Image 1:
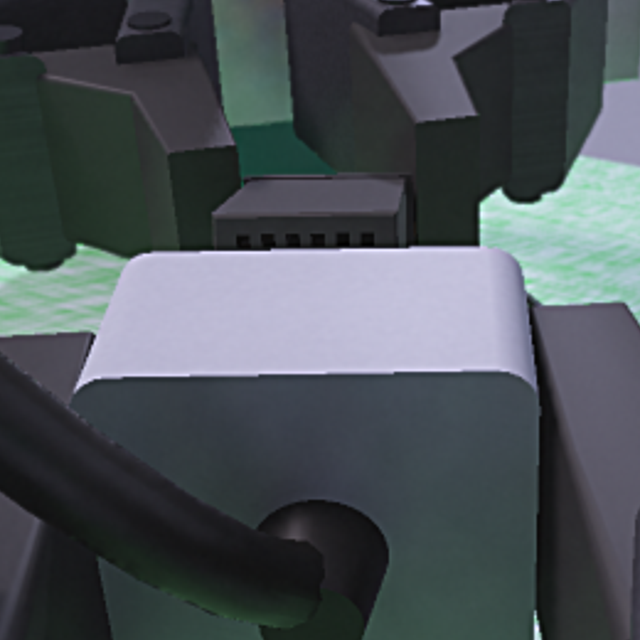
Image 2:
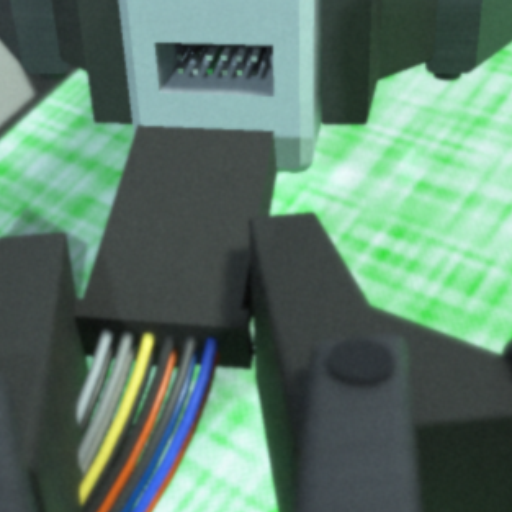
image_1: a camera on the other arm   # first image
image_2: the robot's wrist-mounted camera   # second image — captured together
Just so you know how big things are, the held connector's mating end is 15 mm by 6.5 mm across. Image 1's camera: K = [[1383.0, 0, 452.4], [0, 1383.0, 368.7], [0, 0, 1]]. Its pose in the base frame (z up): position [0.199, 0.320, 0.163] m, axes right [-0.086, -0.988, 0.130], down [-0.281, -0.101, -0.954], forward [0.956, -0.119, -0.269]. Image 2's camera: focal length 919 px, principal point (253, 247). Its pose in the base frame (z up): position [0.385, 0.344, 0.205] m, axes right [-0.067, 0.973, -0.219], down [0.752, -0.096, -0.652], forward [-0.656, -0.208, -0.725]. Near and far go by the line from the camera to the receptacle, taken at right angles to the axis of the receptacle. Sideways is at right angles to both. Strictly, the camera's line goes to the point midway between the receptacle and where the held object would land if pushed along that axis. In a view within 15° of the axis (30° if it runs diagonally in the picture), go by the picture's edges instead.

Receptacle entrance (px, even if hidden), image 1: (335, 402)
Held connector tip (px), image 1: (305, 252)
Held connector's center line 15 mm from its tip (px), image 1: (321, 225)
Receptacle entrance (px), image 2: (214, 69)
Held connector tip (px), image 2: (208, 147)
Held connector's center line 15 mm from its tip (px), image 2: (183, 253)
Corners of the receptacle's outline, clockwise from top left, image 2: (154, 42), (272, 45), (274, 96), (159, 92)
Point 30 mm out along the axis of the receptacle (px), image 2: (159, 180)
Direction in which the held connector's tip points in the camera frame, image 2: [0.14, -0.77, 0.62]
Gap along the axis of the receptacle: 22.1 mm
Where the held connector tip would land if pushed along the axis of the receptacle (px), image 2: (242, 70)
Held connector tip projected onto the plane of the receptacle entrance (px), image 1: (281, 403)
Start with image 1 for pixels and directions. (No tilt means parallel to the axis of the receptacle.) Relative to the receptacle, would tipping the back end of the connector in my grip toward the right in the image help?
No
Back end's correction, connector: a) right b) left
b
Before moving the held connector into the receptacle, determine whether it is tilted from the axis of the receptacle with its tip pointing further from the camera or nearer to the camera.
Nearer
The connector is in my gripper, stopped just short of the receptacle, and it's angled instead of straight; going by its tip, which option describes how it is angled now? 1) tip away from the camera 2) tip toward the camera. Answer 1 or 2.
2
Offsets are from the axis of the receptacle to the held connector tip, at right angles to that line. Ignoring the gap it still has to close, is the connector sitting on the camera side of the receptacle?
No
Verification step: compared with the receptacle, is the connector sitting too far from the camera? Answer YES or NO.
YES
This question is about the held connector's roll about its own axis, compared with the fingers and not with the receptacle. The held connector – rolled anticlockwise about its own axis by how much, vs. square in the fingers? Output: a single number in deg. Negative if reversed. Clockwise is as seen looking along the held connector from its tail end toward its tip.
4.9
